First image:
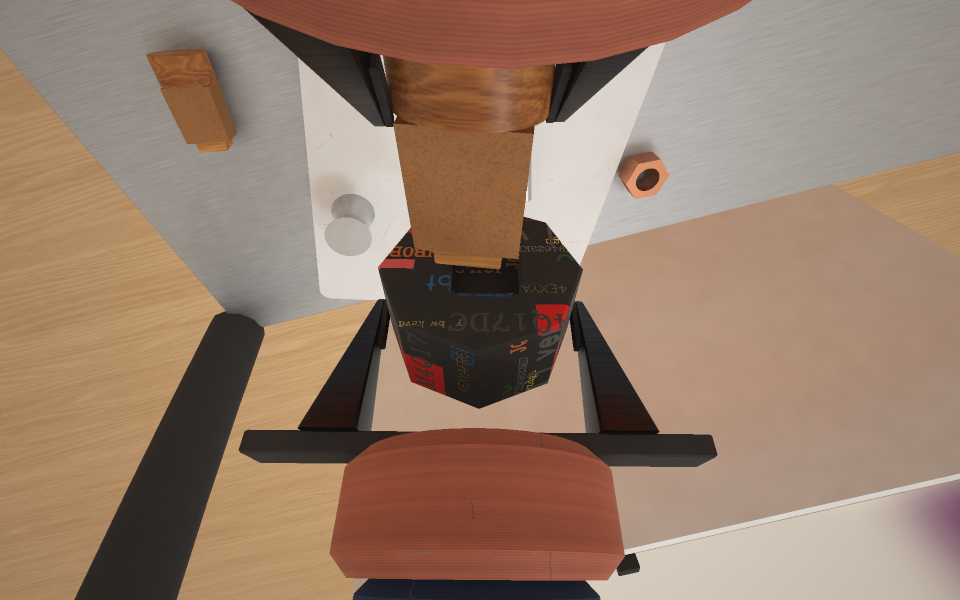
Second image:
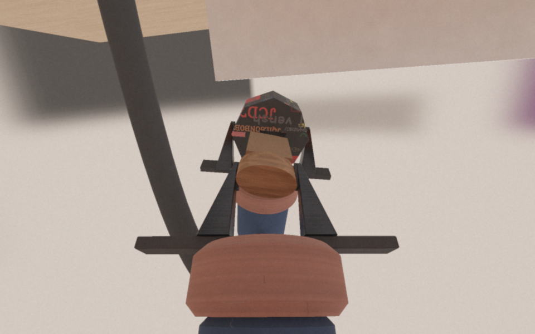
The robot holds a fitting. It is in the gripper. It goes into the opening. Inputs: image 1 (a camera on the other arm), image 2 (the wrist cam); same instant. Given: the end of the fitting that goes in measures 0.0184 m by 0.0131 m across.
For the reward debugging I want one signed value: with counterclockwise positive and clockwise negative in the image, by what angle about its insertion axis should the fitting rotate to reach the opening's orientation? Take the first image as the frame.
7°
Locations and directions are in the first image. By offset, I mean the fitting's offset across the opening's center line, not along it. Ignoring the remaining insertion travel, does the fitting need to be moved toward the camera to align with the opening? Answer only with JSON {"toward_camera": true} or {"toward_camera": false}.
{"toward_camera": true}
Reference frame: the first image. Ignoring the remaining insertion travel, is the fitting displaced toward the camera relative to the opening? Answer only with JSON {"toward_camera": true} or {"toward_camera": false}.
{"toward_camera": false}
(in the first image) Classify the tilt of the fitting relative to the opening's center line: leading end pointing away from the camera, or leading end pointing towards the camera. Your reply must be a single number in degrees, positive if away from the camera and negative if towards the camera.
0
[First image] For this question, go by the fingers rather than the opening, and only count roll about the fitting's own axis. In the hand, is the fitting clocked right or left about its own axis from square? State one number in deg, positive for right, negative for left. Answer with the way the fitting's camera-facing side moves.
-11
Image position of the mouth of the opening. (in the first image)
(485, 273)
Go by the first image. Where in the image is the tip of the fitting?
(470, 251)
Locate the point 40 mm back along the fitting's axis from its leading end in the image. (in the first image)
(469, 115)
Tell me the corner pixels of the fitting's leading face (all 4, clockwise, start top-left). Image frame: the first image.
(444, 234), (503, 239), (498, 269), (436, 263)
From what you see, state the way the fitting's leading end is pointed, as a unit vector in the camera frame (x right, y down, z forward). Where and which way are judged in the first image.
[-0.01, 0.66, 0.75]
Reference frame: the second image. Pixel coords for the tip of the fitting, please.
(266, 141)
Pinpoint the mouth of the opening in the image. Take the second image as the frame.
(272, 140)
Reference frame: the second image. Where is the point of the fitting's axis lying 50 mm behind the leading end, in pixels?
(266, 174)
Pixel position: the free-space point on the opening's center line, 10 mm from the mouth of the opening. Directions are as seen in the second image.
(272, 145)
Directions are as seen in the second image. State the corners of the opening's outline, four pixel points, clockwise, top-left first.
(259, 130), (286, 132), (283, 150), (258, 148)
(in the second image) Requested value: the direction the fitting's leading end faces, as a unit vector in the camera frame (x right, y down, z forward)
[0.00, -0.46, 0.89]
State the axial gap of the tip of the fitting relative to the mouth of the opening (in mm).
7.2 mm
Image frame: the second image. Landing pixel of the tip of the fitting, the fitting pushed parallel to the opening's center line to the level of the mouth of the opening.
(266, 138)
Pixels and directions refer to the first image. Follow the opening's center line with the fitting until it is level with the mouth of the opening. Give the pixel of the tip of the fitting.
(471, 268)
